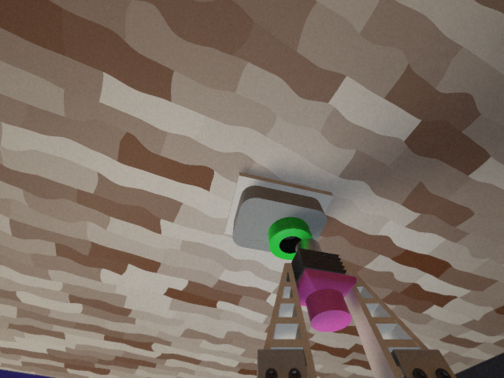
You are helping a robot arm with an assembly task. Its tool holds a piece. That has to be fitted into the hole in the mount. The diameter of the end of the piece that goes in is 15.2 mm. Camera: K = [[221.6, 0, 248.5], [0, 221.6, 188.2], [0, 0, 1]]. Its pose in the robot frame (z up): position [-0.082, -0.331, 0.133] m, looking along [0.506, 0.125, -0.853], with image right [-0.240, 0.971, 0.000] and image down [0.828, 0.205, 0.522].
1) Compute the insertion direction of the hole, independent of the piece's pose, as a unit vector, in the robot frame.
[0.00, 0.00, -1.00]
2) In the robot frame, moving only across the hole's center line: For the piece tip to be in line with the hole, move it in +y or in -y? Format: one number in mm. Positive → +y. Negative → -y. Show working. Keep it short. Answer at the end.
Move right ≈ -9.4 mm, along [-0.51, 0.86, 0.00]
Move away from the camera ≈ -2.3 mm, along [0.86, 0.51, 0.00]
y: -9.4 × 0.86 + -2.3 × 0.51 = -9.3 mm
Final answer: -9.3
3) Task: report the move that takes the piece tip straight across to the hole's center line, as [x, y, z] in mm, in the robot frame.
[2.9, -9.3, 0.0]
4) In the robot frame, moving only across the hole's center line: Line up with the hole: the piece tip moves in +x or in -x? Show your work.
Move right ≈ -9.4 mm, along [-0.51, 0.86, 0.00]
Move away from the camera ≈ -2.3 mm, along [0.86, 0.51, 0.00]
x: -9.4 × -0.51 + -2.3 × 0.86 = 2.8 mm
Final answer: +x
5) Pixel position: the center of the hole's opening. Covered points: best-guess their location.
(291, 245)
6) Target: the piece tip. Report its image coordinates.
(307, 246)
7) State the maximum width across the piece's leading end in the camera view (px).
23
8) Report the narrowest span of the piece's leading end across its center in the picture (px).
16
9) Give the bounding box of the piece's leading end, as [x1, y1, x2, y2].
[295, 238, 318, 254]
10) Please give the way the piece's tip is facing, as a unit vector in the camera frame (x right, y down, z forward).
[-0.01, -0.52, 0.85]
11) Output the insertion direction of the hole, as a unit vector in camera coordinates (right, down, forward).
[0.00, -0.52, 0.85]
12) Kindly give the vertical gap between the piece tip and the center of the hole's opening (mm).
2.0
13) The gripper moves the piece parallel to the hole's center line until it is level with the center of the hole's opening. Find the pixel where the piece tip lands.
(306, 244)
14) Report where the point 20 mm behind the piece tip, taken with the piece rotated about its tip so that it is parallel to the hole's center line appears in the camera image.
(315, 273)
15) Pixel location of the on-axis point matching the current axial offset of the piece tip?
(291, 247)
